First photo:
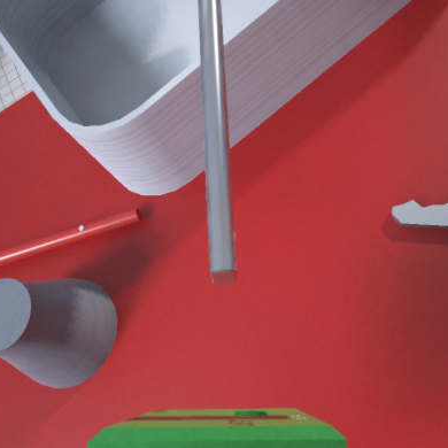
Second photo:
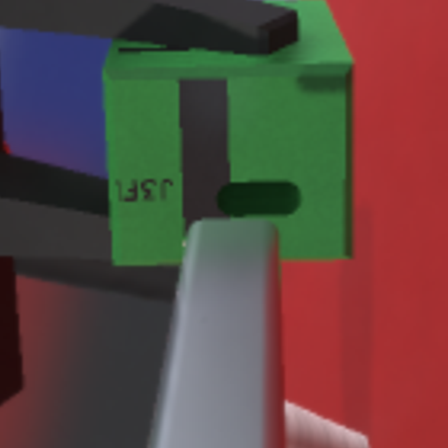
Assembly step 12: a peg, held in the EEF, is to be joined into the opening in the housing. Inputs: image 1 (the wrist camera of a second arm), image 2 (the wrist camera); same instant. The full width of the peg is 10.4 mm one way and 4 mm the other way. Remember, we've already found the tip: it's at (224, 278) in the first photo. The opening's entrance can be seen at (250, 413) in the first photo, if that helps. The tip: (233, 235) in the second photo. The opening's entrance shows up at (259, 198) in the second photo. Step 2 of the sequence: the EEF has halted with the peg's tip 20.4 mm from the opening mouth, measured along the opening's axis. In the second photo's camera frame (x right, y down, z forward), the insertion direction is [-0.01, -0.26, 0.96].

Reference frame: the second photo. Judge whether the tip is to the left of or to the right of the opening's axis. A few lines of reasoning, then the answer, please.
Tip at (233, 235), opening at (259, 198)
Gap along the axis ≈ 20.4 mm
Pushed straight in, it lands at (230, 171)
Its miss has a component of 26.6 px to the left
Scale that way ≈ 7.71 px/mm
Offset = 26.6 / 7.71 = 3.5 mm
Answer: left
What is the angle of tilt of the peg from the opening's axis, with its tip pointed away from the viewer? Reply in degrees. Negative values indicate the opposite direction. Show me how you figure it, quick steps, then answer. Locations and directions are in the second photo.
Tip at (233, 235)
30 mm back along its center line: (223, 362)
If it were straight, that would be at (240, 377)
The difference has a component of 16.1 px toward the viewer
At about 10.35 px/mm, that's 16.1 / 10.35 = 1.6 mm
Its back end leans asin(1.6 / 30) = 3° that way, so its tip points away from the viewer
Answer: 3
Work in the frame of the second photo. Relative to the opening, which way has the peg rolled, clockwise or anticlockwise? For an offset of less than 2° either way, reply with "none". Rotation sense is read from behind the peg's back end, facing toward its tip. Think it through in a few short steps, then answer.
Across its tip, its midline runs from (188, 236) to (279, 235)
Matched to the opening, that would run from (188, 236) to (279, 235)
So it's rolled about 0°
Answer: none
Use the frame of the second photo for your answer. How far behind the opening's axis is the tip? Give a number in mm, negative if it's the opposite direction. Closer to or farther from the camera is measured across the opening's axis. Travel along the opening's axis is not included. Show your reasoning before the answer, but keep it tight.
The second photo: tip at (233, 235), opening at (259, 198)
The first photo: tip at (224, 278), opening at (250, 413)
Let g be the gap along the axis, d the offset away from the second photo's camera, and s the offset to the right in the second photo
s ≈ -3.4 mm
In the second photo it looks 3.7 mm out along the axis: 0.38 g + 0.93 d + 0.03 s = 3.7
In the first photo it looks 20.1 mm out along the axis: 1.0 g + 0.01 d + 0.07 s = 20.1
Solving: g = 20.4 mm, d = -4.2 mm
Answer: -4.2
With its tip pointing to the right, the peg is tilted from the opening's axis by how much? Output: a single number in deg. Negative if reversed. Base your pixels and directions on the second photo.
3
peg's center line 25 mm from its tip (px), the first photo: (216, 133)
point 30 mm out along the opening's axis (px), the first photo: (247, 229)
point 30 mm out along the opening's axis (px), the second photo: (271, 307)
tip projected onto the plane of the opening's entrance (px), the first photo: (223, 415)
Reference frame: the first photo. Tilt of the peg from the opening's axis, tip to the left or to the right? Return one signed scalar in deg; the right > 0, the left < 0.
3
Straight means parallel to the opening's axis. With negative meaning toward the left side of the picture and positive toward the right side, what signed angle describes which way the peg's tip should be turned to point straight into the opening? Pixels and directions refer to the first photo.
-3°
